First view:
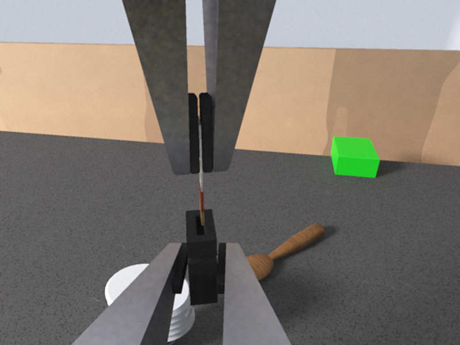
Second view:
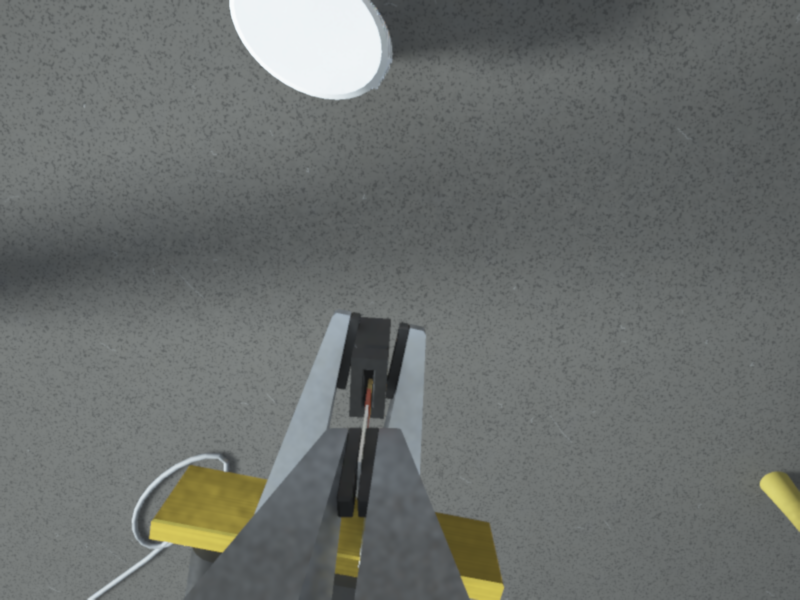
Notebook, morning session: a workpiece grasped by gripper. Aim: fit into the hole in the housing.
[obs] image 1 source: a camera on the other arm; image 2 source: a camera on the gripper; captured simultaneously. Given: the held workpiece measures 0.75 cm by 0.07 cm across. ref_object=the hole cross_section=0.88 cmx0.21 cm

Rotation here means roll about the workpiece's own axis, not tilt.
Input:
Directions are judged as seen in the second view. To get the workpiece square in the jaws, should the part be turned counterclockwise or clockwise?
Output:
Counterclockwise
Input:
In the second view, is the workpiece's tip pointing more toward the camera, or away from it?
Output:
Away
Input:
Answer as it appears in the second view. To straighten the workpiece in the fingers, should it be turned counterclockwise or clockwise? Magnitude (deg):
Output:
4° counterclockwise
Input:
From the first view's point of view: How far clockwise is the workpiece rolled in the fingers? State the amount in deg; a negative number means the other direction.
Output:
4
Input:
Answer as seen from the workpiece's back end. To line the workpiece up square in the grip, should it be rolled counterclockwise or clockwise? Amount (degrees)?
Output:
4° counterclockwise
